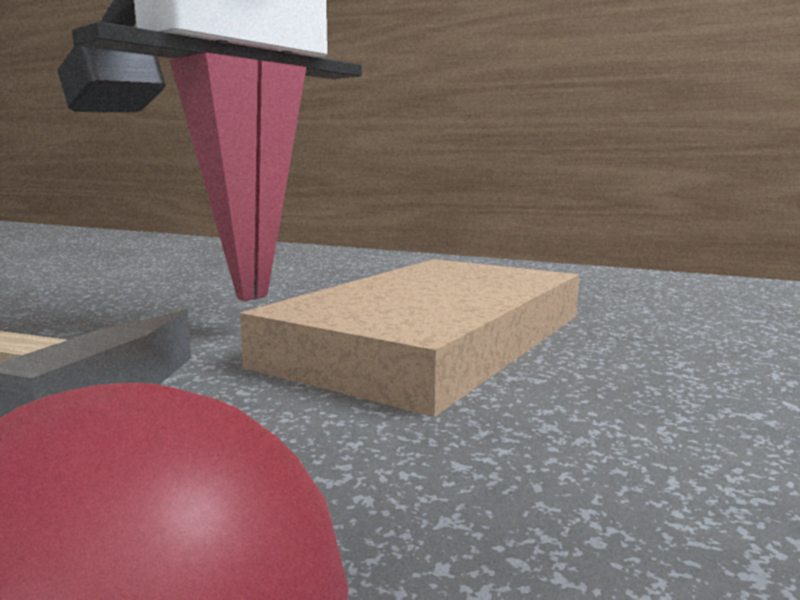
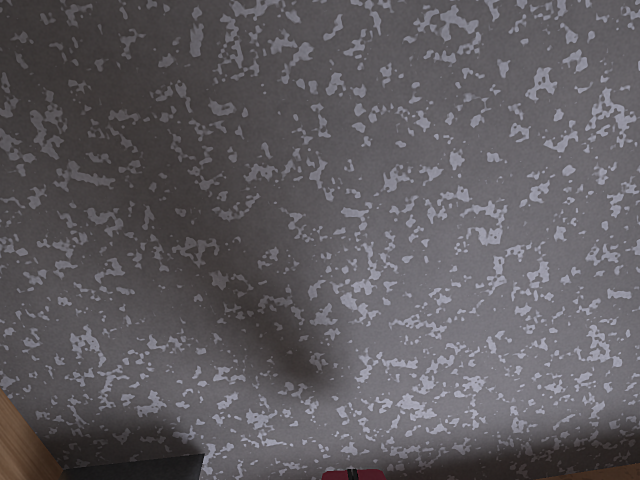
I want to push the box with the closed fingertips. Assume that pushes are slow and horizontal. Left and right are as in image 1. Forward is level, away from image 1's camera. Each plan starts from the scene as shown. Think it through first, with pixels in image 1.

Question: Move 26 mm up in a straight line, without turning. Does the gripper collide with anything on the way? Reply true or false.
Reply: Path of the gripper's tip: (252, 298) to (249, 245)
Height above the table: 18 mm to 44 mm
Nothing is in the way.
Answer: false

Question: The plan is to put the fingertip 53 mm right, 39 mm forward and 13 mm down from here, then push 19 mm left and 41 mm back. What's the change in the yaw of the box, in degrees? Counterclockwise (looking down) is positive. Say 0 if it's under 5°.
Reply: Center of mass: (433, 314)
Path: (366, 306) to (323, 326)
Looking along the push, its line passes 50 mm right of the center of mass.
The fingertip meets that side 82° from head-on, so it slides along it, and the force ends up near the center of mass.
Answer: 0

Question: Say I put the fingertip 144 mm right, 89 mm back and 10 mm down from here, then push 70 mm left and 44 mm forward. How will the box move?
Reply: Center of mass: (433, 314)
Path: (607, 384) to (406, 345)
Looking along the push, its line passes 42 mm left of the center of mass.
Pushing on the left turns it clockwise.
Answer: It slides, and turns clockwise by about 20° (seen from above).

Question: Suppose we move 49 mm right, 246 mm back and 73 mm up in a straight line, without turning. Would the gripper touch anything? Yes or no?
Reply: Path of the gripper's tip: (252, 298) to (88, 71)
Height above the table: 18 mm to 92 mm
Nothing is in the way.
Answer: No

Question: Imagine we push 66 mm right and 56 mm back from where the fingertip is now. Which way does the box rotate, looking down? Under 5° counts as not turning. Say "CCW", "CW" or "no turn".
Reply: Center of mass: (433, 314)
Path: (252, 298) to (385, 331)
Looking along the push, its line passes 54 mm right of the center of mass.
Pushing on the right turns it counterclockwise.
Answer: CCW
